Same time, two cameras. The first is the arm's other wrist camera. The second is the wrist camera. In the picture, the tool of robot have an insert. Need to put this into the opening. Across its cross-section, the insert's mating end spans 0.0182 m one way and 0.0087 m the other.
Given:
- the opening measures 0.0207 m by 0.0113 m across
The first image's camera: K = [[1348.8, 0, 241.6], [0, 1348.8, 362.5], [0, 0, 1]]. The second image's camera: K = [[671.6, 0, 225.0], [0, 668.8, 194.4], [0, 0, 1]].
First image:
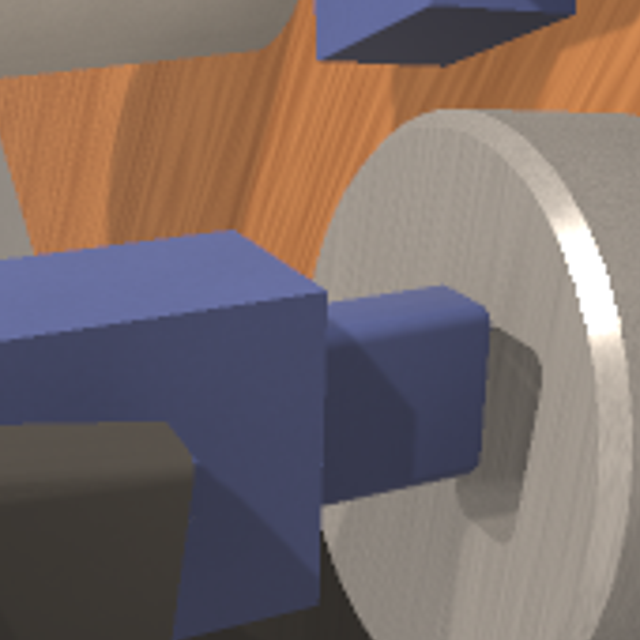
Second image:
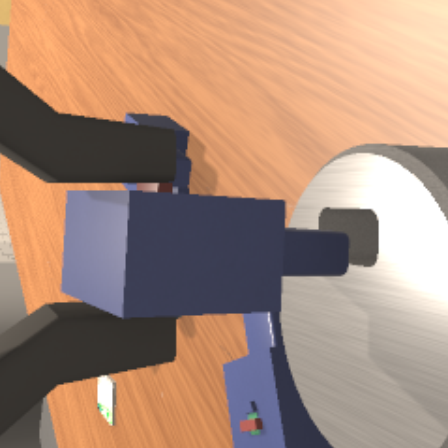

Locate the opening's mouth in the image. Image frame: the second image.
[346, 235]

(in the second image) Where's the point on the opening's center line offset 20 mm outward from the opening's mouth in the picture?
[258, 236]

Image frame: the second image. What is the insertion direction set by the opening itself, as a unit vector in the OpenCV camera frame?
[0.91, 0.02, 0.42]

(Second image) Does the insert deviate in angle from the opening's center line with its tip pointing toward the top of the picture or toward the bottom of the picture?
Down

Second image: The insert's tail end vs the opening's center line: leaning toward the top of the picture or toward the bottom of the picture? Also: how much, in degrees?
Up, 1.9 deg

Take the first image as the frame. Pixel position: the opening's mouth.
[496, 435]

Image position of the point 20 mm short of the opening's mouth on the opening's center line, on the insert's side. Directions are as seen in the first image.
[315, 449]

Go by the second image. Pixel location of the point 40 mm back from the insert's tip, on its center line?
[143, 247]

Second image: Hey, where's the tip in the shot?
[320, 251]

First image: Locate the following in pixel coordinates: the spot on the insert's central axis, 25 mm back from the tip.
[232, 422]

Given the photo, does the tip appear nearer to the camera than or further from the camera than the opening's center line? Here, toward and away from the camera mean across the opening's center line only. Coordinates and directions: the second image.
Further

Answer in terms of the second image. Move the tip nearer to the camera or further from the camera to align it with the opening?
Nearer

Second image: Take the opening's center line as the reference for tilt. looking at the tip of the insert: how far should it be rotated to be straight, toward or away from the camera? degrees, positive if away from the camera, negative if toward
-6.1°

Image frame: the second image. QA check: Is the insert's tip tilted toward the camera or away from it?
The tip is tilted 6.1° away from the camera.

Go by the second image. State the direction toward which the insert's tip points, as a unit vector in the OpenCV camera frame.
[0.86, 0.06, 0.51]

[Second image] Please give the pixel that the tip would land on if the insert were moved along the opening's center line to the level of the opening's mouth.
[332, 250]

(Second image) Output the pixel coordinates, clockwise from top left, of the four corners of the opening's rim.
[318, 207], [378, 209], [377, 268], [318, 259]

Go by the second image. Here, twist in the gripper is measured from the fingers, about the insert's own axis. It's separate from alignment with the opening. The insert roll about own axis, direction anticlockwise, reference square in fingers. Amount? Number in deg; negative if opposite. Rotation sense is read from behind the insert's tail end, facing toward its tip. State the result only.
-0.2

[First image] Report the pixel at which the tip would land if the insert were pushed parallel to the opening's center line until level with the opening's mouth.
[486, 377]

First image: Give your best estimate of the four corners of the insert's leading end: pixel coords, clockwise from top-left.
[444, 284], [491, 310], [479, 473], [434, 440]

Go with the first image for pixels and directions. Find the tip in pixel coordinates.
[461, 378]

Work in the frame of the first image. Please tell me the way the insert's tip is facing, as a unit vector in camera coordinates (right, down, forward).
[0.91, -0.16, 0.38]

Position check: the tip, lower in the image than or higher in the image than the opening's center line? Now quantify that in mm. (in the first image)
Higher, 5.8 mm

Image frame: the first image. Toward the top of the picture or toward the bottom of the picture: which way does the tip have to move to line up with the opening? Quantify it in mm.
Down, 5.8 mm
